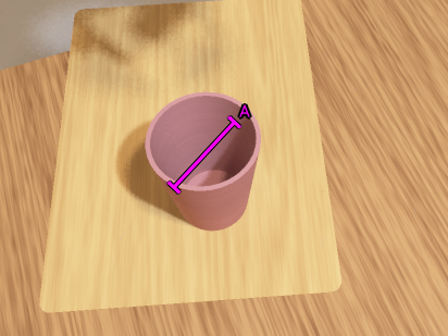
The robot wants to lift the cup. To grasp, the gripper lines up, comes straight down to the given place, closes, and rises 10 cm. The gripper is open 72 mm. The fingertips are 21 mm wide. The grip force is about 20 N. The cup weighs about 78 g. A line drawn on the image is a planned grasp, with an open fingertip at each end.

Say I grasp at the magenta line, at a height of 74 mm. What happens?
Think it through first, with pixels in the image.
Open fingertips: (173, 187) and (234, 122)
Way in: a finger hits the cup at (243, 110).
Answer: A finger hits the cup on the way in.
